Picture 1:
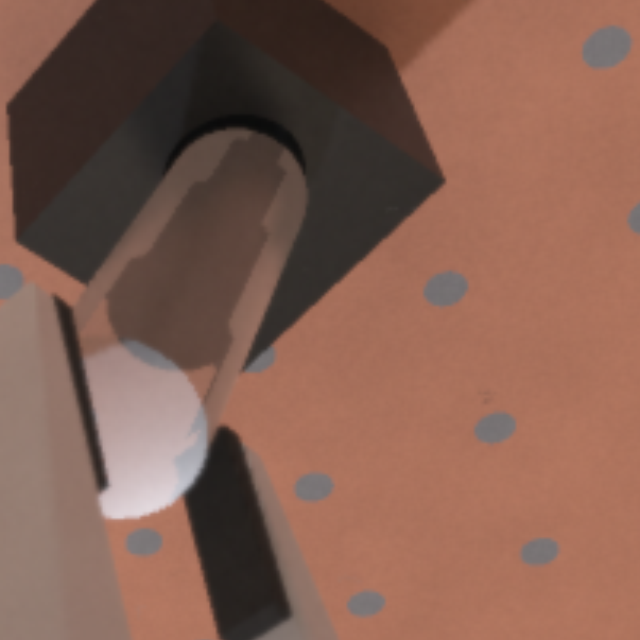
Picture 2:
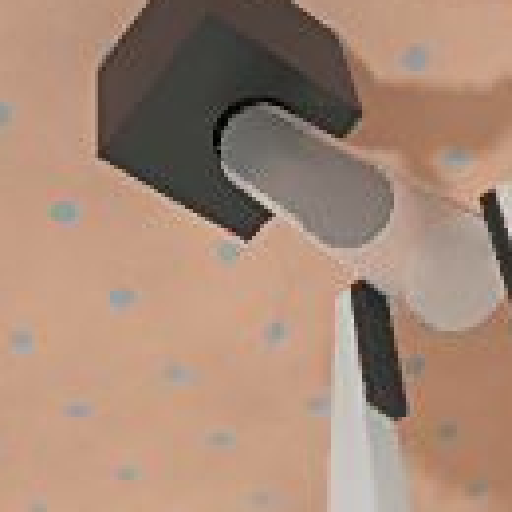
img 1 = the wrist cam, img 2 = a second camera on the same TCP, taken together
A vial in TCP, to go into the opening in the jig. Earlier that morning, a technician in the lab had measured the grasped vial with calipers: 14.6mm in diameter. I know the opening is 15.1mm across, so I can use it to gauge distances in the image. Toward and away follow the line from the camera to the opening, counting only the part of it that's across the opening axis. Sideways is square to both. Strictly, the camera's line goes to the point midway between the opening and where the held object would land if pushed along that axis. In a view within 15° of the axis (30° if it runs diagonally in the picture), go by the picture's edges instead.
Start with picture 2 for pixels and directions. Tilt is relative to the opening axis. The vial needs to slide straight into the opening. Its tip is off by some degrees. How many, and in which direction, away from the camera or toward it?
14 degrees, away from the camera.

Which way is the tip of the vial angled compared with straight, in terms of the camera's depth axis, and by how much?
Away from the camera, 14°

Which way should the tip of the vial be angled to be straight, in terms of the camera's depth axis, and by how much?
Toward the camera, 14°

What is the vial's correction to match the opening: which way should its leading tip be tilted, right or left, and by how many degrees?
Right, 18 degrees

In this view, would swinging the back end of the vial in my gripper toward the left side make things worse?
No

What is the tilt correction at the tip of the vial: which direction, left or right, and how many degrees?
Right, 18°
